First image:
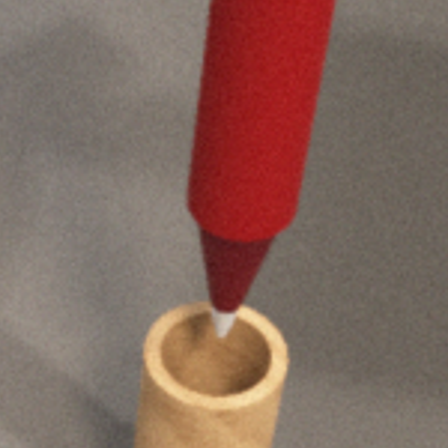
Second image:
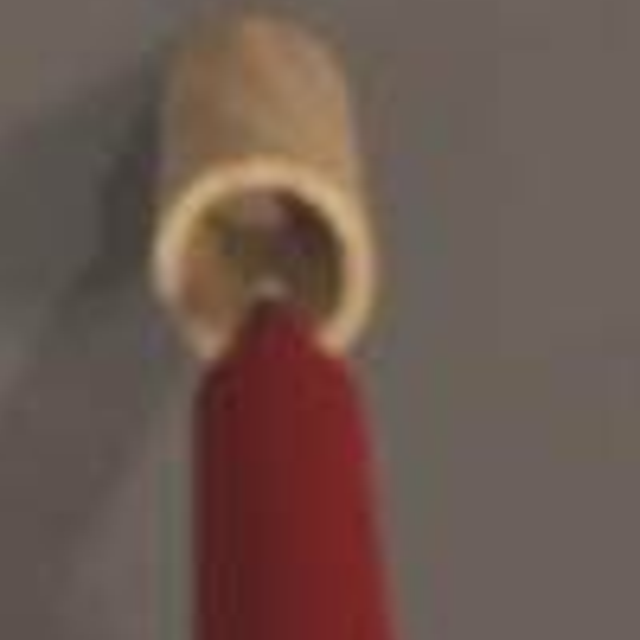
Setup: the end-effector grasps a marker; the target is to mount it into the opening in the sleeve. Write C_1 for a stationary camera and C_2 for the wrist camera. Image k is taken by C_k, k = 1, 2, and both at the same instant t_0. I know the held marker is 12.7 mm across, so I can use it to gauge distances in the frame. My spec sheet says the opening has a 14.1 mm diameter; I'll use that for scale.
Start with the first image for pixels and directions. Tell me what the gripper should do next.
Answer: It's lined up and straight, so guide it straight in.
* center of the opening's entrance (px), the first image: [215, 353]
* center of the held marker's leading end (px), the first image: [221, 333]
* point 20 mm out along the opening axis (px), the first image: [232, 243]
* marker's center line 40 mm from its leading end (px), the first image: [258, 88]
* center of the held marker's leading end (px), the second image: [268, 286]
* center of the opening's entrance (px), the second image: [264, 268]
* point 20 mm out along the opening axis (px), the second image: [271, 376]
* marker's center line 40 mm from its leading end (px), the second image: [285, 531]
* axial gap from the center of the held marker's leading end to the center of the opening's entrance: 4.2 mm
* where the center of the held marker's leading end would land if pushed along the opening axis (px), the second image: [267, 264]
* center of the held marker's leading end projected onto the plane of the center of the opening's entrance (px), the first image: [217, 355]
